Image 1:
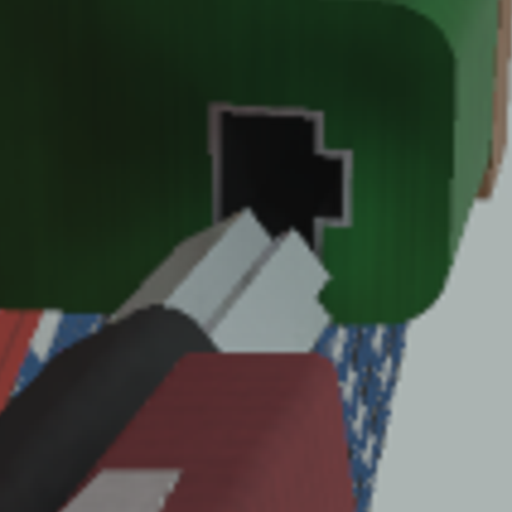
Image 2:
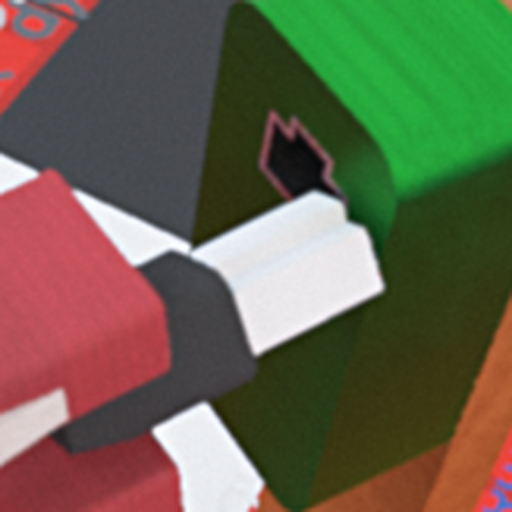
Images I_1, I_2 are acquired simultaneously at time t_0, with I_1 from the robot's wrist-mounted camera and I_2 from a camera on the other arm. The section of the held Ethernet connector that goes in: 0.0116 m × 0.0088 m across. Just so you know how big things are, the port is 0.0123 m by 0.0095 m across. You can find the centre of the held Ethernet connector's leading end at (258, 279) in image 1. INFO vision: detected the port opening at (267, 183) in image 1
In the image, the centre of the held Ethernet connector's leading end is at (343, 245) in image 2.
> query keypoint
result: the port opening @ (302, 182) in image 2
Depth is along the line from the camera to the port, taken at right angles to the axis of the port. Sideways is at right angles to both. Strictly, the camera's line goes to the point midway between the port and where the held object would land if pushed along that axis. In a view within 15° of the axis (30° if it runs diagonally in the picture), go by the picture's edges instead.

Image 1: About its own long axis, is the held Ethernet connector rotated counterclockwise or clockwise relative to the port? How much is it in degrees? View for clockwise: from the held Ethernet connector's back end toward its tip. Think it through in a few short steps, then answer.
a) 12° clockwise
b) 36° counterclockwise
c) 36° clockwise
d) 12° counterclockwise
Across its tip, its midline runs from (215, 224) to (299, 333)
Matched to the port, that would run from (257, 217) to (258, 340)
So it's rolled about 36° counterclockwise
So: b
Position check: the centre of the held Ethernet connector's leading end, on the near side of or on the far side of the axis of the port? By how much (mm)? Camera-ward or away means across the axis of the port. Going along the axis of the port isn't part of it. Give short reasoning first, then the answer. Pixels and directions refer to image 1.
Image 1: tip at (258, 279), port at (267, 183)
Image 2: tip at (343, 245), port at (302, 182)
Let g be the gap along the axis, d the offset away from image 1's camera, and s the offset to the right in image 1
s ≈ 3.3 mm
In image 1 it looks 6.8 mm out along the axis: 0.55 g + 0.84 d - 0.02 s = 6.8
In image 2 it looks -1.3 mm out along the axis: 0.89 g - 0.05 d - 0.46 s = -1.3
Solving: g = 0.7 mm, d = 7.7 mm
So: far side, 7.7 mm
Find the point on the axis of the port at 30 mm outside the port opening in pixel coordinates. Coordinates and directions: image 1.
(102, 435)
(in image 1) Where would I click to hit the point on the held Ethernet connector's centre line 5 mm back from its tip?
(230, 315)
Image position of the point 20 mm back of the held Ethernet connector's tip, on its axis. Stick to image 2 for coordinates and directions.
(170, 332)
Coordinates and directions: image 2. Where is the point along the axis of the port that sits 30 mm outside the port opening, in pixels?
(44, 289)
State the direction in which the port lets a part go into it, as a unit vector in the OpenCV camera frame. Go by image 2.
[0.88, -0.36, 0.30]
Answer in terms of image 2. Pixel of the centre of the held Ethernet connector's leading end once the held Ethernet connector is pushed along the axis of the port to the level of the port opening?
(349, 242)
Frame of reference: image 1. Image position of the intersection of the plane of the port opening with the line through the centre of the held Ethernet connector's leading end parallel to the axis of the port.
(260, 274)
